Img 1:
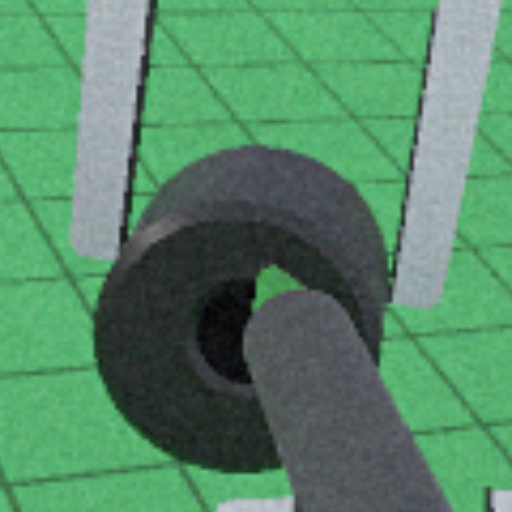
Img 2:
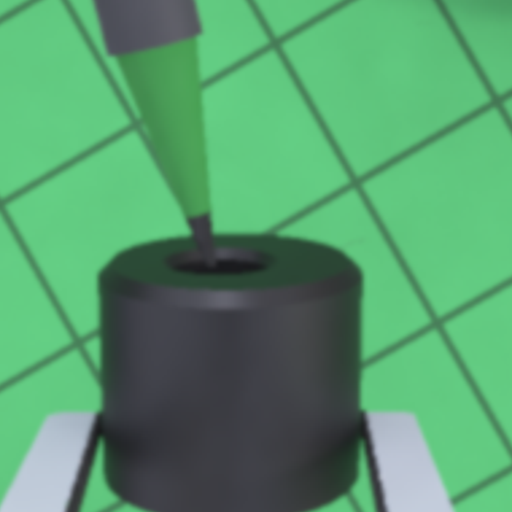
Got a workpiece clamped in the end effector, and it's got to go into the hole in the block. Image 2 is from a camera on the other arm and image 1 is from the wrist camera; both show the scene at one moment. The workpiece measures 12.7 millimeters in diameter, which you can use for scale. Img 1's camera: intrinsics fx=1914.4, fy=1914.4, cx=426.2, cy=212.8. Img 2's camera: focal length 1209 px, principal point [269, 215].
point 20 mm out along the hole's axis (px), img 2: [218, 121]
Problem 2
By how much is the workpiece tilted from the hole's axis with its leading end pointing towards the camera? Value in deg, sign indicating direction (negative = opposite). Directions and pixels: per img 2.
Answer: -1
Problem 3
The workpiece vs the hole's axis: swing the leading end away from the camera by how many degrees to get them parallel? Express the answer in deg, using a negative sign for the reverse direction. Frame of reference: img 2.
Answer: -1
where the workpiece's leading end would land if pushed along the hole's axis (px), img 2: [210, 281]
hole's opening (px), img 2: [220, 260]
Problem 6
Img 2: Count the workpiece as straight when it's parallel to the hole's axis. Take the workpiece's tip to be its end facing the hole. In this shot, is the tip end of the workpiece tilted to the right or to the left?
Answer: It's tilted to the right.
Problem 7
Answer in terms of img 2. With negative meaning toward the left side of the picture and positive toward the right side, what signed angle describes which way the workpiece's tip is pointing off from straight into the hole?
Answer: +13°
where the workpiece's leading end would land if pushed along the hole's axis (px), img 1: [265, 259]
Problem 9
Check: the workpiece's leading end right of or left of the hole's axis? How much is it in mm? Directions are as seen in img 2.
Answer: left, 1.3 mm
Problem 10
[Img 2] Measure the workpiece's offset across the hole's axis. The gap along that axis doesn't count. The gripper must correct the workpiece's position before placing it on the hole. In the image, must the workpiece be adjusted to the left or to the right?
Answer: To the right
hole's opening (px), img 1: [247, 338]
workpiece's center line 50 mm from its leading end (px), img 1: [326, 405]
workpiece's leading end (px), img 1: [264, 263]
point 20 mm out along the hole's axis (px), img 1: [230, 394]
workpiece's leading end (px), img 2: [210, 265]
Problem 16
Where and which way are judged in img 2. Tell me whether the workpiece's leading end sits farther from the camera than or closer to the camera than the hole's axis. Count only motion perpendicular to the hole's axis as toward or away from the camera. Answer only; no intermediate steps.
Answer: closer
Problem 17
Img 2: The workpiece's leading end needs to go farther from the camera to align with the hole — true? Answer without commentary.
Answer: yes
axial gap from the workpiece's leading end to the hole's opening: 2.1 mm
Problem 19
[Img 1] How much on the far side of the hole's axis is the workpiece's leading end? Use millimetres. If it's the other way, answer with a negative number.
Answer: -11.2
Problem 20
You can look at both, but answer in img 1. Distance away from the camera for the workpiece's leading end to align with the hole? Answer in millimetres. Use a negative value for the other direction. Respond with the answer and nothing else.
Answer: 11.2
